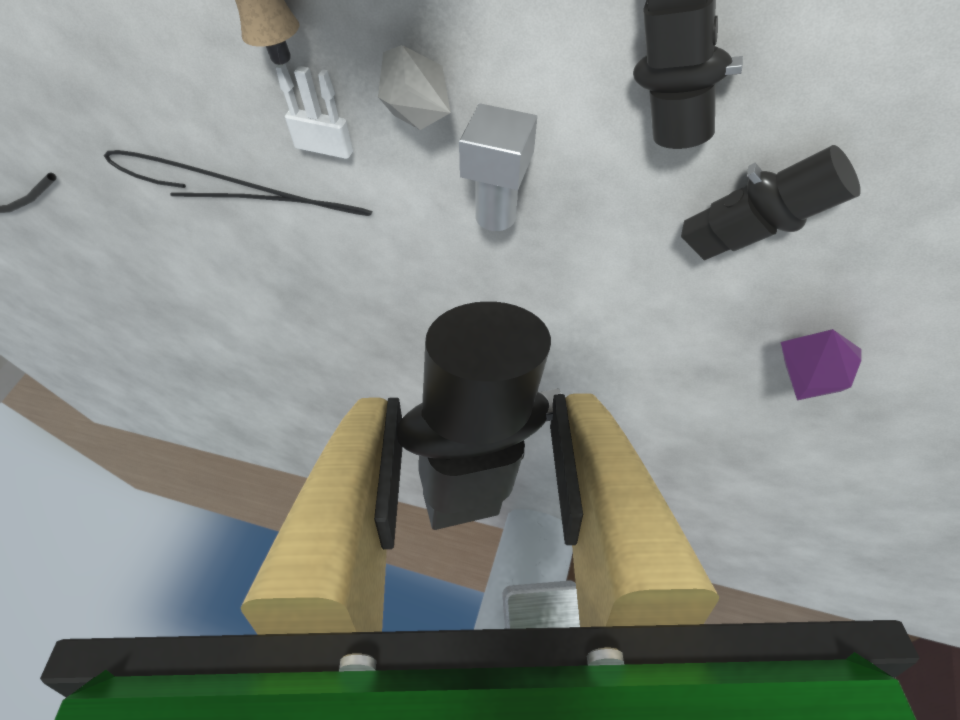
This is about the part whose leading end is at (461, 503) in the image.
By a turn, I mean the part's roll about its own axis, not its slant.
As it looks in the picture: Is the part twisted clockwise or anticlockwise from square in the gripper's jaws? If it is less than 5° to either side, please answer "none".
Anticlockwise

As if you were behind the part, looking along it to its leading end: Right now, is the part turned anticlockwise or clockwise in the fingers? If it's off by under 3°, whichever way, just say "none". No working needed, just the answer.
Anticlockwise

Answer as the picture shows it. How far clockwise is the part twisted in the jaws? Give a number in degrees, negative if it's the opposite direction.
-15.3

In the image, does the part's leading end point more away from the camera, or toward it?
Away
